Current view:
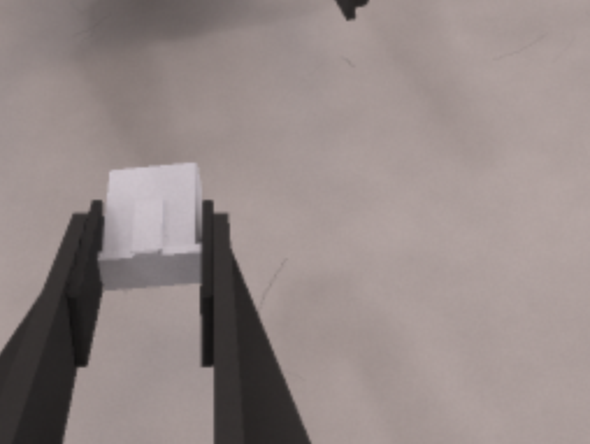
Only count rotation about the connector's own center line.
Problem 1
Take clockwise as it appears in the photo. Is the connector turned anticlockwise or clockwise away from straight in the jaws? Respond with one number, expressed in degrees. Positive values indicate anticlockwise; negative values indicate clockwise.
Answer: 7

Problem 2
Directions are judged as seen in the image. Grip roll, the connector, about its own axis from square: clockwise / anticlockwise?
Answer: Anticlockwise

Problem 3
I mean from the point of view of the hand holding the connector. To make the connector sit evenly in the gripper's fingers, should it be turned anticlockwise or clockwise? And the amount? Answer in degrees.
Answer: Clockwise, 7°

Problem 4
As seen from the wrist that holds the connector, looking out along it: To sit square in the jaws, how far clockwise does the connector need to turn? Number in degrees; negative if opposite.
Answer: 7
